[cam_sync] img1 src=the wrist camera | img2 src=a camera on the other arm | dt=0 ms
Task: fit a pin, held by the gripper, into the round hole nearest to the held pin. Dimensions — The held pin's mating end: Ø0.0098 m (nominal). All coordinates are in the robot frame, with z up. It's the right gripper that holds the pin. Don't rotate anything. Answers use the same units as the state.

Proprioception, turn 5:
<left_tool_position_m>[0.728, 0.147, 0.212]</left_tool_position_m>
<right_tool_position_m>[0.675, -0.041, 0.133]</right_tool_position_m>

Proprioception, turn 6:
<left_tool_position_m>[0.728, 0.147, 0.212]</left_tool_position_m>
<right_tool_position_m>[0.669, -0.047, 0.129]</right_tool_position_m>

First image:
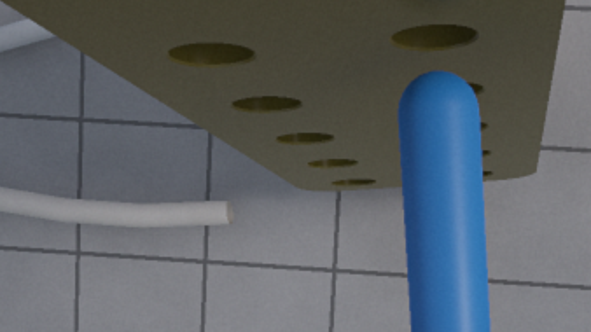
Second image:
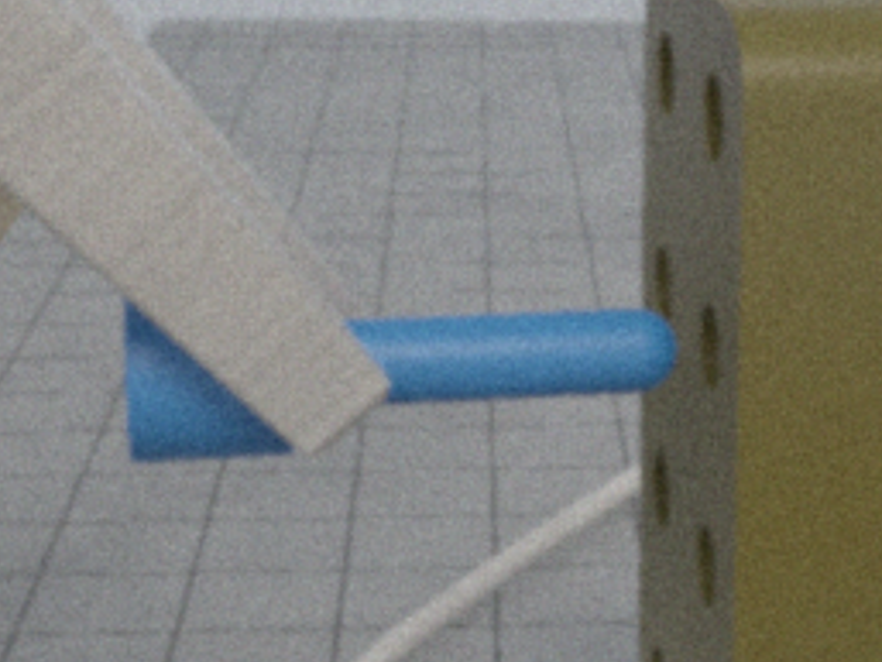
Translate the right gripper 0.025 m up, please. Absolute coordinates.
[0.669, -0.047, 0.154]
